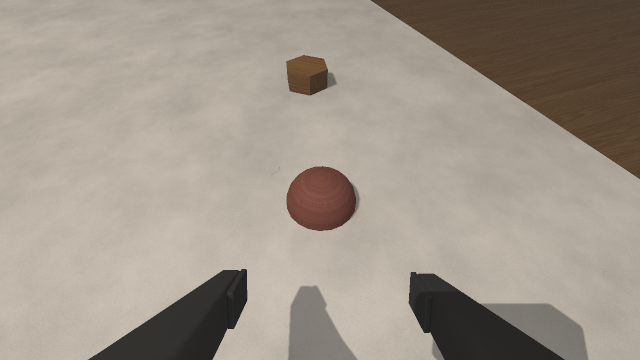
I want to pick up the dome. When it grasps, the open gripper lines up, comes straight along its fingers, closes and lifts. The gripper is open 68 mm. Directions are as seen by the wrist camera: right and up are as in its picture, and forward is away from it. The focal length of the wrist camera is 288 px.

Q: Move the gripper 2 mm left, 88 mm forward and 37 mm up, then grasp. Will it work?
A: Yes
